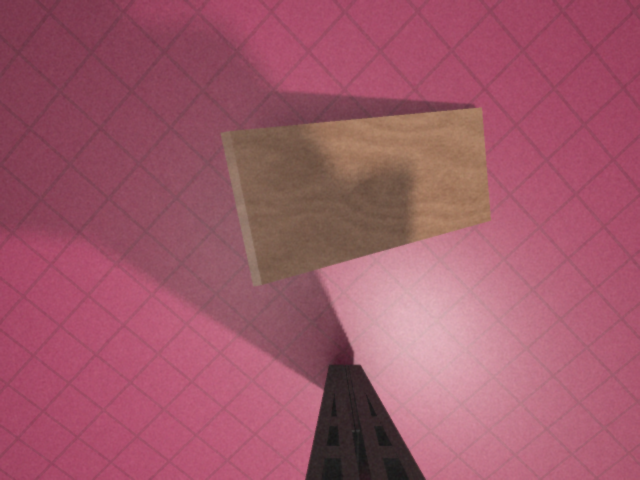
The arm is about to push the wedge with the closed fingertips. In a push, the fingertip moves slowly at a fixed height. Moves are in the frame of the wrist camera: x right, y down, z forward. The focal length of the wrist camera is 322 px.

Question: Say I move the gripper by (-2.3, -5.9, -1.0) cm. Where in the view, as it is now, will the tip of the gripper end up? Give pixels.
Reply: (271, 205)

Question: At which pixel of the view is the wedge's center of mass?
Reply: (343, 191)

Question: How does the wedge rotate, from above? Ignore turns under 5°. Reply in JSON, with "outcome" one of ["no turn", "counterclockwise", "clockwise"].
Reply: {"outcome": "clockwise"}
